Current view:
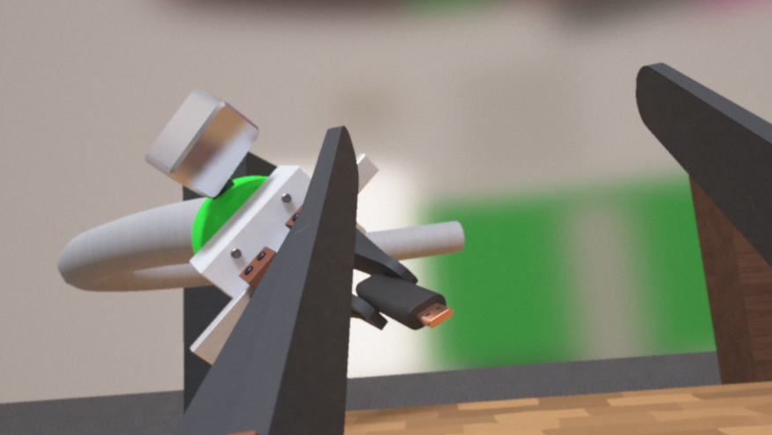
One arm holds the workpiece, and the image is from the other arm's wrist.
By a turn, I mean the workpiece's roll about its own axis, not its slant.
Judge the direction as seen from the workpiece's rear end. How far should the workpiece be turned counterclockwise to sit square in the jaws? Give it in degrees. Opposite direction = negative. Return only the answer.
-26

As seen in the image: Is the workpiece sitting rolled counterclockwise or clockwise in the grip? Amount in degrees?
26° clockwise
